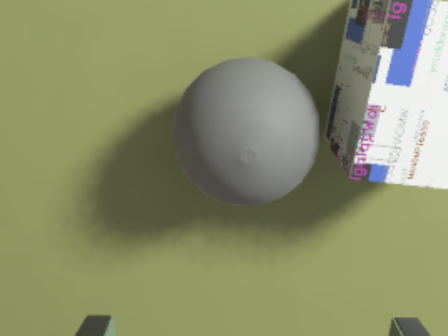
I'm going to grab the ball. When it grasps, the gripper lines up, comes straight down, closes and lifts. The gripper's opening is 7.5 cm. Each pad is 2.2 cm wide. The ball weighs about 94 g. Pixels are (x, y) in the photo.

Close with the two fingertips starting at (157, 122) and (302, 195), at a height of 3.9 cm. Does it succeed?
Yes
